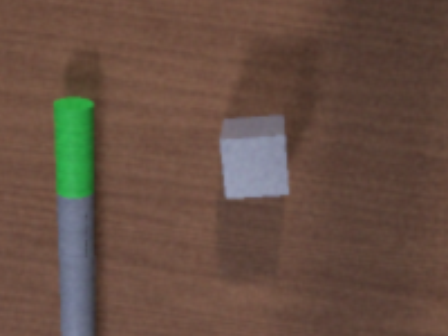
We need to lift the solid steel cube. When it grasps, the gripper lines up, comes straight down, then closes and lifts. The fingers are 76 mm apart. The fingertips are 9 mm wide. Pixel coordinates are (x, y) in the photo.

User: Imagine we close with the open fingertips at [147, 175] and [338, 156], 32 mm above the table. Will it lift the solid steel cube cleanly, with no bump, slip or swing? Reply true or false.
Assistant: false
